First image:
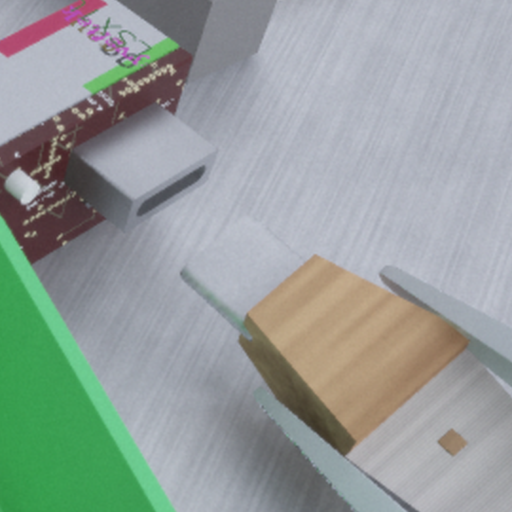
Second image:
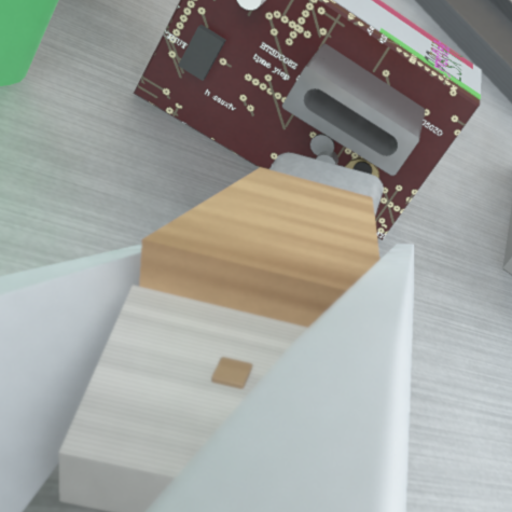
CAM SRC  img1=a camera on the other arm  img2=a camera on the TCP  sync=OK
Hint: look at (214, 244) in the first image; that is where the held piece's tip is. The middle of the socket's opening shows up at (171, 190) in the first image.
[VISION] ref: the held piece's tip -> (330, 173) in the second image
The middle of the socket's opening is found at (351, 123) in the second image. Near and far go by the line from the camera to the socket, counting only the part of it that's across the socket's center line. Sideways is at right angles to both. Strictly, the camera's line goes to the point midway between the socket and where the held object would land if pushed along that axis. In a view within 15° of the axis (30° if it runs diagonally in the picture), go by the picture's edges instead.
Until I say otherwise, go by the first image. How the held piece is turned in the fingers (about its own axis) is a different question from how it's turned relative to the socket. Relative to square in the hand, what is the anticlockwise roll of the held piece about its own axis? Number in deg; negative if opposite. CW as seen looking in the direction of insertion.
-15

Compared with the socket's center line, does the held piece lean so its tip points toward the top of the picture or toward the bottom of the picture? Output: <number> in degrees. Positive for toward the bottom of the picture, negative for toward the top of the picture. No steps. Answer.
-3

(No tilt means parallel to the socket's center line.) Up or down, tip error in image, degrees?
Up 3°

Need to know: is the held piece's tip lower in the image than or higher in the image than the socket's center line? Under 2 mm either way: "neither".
Lower

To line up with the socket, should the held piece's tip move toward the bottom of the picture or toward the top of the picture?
Up

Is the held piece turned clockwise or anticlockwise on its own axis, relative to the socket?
Anticlockwise

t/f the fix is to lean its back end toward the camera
true

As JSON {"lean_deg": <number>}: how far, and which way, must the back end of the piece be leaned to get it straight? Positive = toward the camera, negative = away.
{"lean_deg": 4}

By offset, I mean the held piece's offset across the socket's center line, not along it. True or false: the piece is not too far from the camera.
False

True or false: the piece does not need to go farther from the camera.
True

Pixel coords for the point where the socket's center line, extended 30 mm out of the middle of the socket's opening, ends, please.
(295, 289)

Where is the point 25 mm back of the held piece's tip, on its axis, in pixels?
(315, 334)

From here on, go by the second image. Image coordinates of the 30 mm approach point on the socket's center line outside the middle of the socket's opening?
(319, 192)

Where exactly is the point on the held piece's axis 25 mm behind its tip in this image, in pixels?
(293, 255)

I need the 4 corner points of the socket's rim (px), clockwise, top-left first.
(312, 84), (401, 141), (388, 160), (299, 104)

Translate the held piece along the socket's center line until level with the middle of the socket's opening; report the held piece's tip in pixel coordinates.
(341, 148)

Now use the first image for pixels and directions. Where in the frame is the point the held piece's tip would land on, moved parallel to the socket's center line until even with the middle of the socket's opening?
(168, 207)
